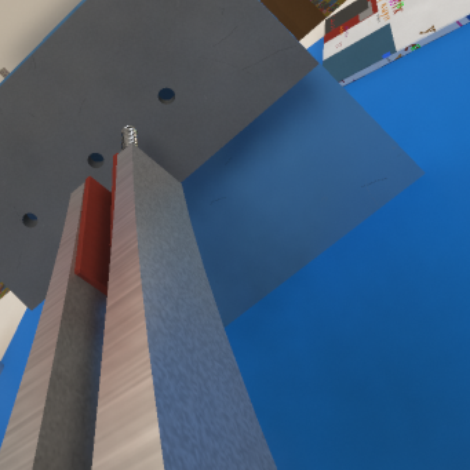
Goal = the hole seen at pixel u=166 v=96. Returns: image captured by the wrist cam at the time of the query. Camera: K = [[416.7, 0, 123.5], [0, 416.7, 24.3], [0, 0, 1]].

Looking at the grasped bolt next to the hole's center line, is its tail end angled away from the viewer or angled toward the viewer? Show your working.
If it were straight, the grasped bolt would be seen about 23° from end-on
It's seen about 35° from end-on
Its tail end leans 35 - 23 = 12° away from the viewer, so its tip points toward the viewer
Answer: away
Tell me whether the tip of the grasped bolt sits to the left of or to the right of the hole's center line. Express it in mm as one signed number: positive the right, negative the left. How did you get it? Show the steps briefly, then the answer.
Tip at (129, 132), hole at (166, 96)
Gap along the axis ≈ 10.6 mm
Pushed straight in, it lands at (131, 119)
Its miss has a component of 32.6 px to the left
Scale that way ≈ 3.09 px/mm
Offset = 32.6 / 3.09 = 10.6 mm
Answer: -10.6
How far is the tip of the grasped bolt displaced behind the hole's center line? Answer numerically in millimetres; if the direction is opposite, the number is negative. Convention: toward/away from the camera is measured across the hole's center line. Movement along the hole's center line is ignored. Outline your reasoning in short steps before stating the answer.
Tip at (129, 132), hole at (166, 96)
Gap along the axis ≈ 10.6 mm
Pushed straight in, it lands at (131, 119)
Its miss has a component of 27.0 px away from the viewer
Scale that way ≈ 2.97 px/mm
Offset = 27.0 / 2.97 = 9.1 mm
Answer: +9.1
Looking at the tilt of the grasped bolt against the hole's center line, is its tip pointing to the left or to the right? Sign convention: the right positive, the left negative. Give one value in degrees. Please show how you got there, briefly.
Tip at (129, 132)
10 mm back along its center line: (129, 153)
If it were straight, that would be at (126, 146)
The difference has a component of 3.8 px to the right
At about 3.59 px/mm, that's 3.8 / 3.59 = 1.1 mm
Its tail end leans asin(1.1 / 10) = 6° that way, so its tip points to the left
Answer: -6
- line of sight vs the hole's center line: 17°
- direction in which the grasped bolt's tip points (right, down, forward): [0.00, -0.35, 0.94]
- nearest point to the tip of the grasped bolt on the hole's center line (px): (167, 106)
